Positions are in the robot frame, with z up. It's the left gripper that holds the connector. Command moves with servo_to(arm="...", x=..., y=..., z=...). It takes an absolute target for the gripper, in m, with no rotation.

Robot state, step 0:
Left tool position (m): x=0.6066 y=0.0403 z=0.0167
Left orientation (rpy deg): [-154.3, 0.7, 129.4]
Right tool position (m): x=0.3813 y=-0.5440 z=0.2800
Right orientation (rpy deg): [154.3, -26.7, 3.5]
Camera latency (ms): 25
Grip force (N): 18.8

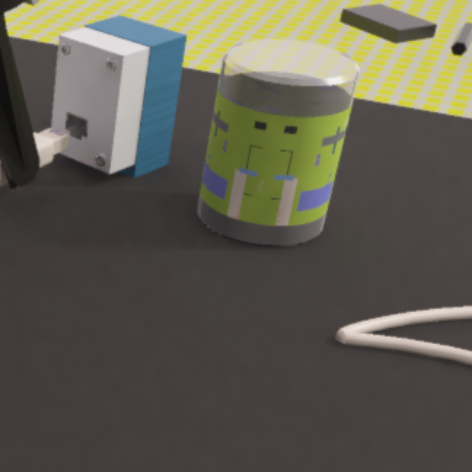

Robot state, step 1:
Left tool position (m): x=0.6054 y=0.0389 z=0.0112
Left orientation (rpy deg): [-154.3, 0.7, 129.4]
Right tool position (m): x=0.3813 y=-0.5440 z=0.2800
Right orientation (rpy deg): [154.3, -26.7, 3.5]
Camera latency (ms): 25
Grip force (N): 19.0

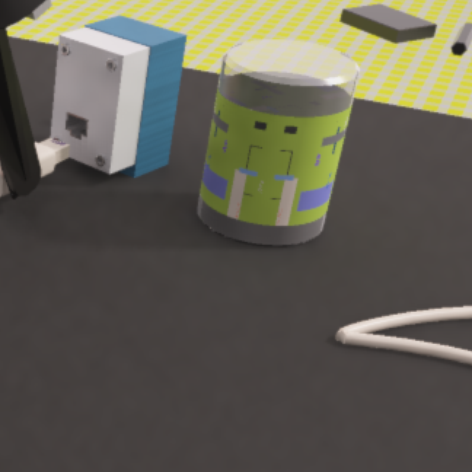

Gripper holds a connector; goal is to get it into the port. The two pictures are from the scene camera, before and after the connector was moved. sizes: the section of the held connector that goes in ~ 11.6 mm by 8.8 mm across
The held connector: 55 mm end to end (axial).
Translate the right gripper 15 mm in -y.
servo_to(arm="right", x=0.3813, y=-0.5590, z=0.2800)
